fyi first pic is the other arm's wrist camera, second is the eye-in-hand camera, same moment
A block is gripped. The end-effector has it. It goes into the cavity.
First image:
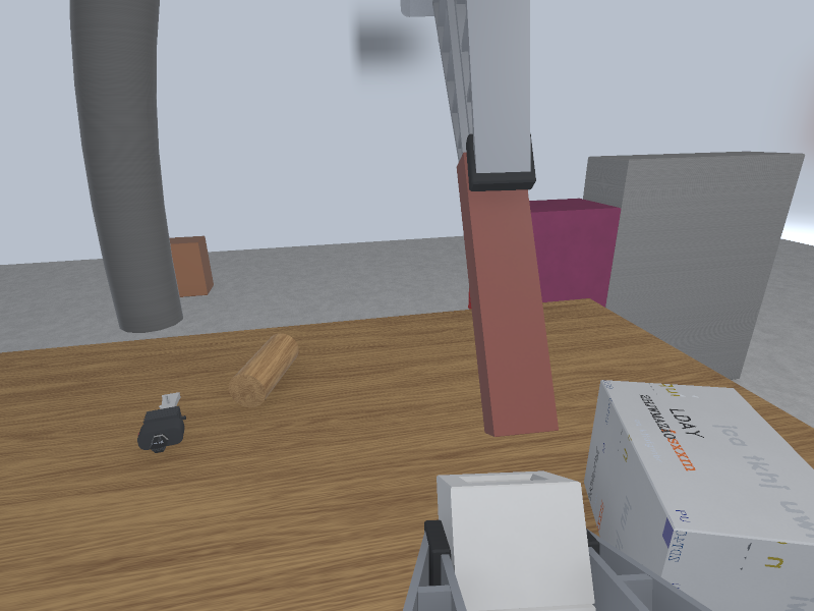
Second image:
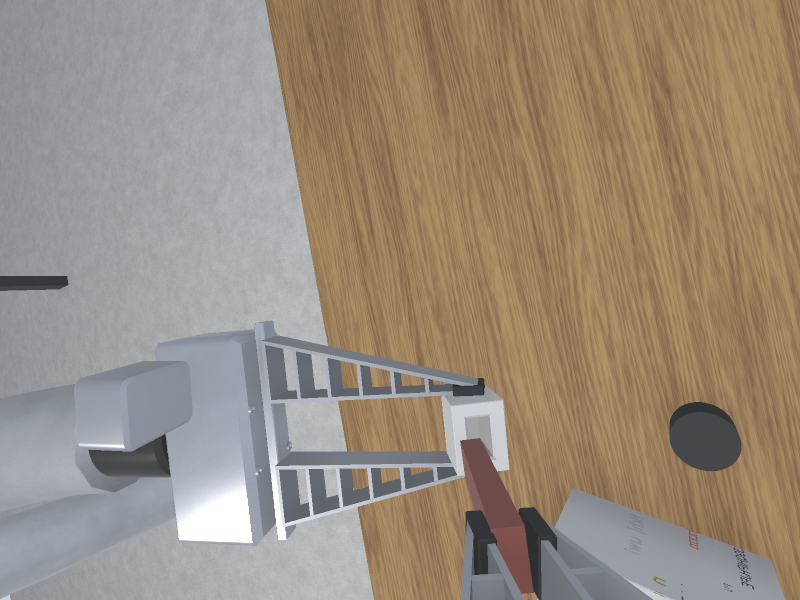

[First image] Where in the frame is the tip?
[520, 431]

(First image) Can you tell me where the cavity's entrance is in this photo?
[502, 478]

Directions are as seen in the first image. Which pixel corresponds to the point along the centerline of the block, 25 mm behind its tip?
[510, 340]

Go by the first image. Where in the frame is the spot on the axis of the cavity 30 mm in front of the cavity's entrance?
[493, 370]

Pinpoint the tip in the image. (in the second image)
[472, 459]

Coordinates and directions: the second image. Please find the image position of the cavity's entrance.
[480, 438]

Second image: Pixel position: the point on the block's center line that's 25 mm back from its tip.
[481, 481]

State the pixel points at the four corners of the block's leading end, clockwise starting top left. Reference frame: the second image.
[459, 440], [480, 437], [485, 477], [465, 480]

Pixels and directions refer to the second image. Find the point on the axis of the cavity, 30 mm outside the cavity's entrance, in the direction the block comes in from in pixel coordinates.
[499, 463]

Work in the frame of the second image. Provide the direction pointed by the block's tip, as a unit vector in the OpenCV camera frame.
[0.05, 0.01, 1.00]

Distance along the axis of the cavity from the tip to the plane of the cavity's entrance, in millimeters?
12.6 mm

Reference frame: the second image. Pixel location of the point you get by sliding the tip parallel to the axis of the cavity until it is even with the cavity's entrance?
[466, 448]

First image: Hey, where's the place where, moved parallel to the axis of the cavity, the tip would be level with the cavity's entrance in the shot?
[525, 480]

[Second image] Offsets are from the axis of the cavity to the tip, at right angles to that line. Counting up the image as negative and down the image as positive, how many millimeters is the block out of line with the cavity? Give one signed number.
+4.9 mm

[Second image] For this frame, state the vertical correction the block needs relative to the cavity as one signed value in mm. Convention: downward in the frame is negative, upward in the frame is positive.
+4.9 mm

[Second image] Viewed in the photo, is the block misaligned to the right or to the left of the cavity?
Left

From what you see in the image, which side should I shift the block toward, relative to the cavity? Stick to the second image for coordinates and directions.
The right

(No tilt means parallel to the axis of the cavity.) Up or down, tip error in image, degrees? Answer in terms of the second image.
Down 3°

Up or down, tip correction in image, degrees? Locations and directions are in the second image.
Up 3°

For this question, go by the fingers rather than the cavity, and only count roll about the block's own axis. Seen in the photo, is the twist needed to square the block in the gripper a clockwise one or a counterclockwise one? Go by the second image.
It's a clockwise twist.

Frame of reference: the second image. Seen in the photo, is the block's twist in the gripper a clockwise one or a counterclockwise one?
It's a counterclockwise twist.

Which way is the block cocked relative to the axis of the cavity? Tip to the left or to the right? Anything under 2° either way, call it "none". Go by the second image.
right

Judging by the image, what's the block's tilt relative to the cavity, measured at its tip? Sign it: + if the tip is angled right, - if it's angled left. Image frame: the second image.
6°
